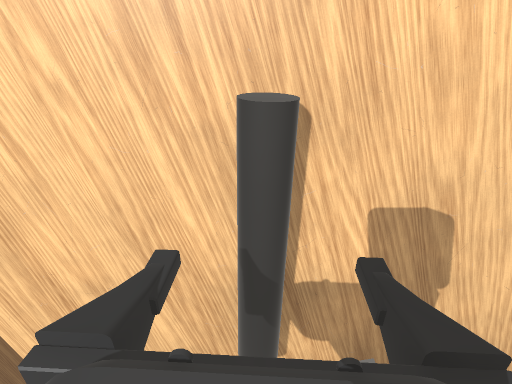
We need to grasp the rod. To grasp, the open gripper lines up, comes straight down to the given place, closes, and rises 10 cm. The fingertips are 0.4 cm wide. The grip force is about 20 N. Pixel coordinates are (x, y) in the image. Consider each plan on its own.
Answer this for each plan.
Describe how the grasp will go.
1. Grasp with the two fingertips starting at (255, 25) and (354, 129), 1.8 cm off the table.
The fingers miss it, and close on air.
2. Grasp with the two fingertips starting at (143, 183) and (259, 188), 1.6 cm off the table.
A finger hits the rod on the way in.
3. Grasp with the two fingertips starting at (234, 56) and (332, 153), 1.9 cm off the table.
It slips out as the fingers close.
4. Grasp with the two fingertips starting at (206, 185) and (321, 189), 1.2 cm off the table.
It's held firmly, and lifts cleanly.
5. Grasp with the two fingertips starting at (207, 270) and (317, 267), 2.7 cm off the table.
It slips out of the fingers as they lift.
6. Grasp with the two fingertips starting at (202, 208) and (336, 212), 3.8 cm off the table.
The fingers miss it, and close on air.
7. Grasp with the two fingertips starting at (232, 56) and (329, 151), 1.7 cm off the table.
It slips out as the fingers close.
